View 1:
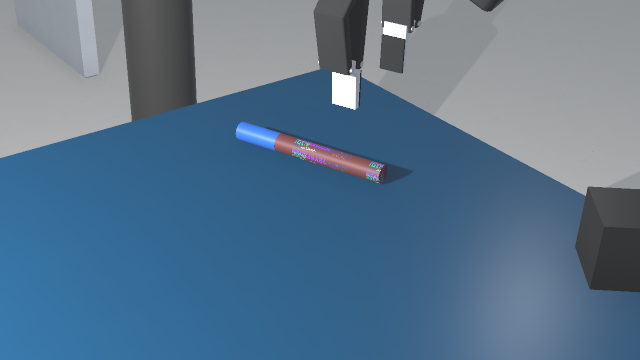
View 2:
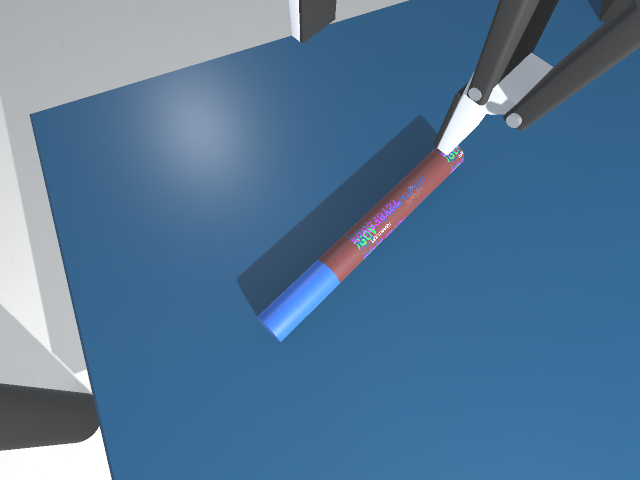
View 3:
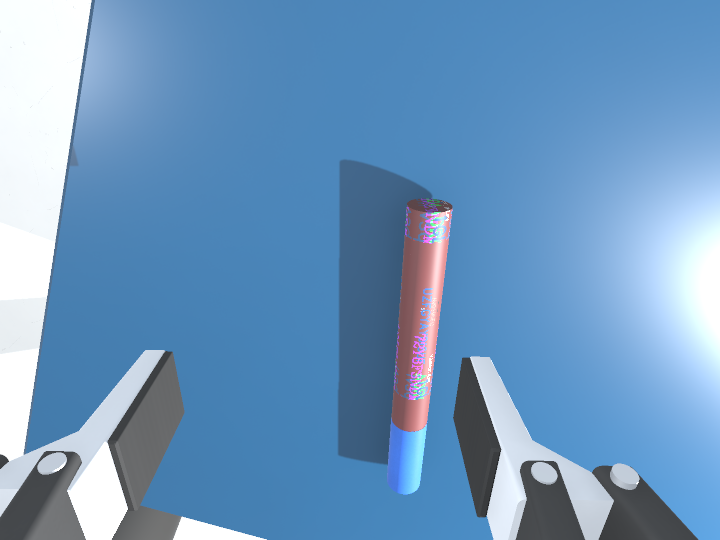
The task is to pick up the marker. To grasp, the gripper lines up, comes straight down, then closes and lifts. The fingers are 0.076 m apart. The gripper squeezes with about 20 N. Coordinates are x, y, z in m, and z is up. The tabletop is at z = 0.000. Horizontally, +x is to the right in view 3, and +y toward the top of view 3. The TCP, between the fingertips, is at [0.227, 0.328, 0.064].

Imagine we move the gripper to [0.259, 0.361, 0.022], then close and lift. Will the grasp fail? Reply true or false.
true
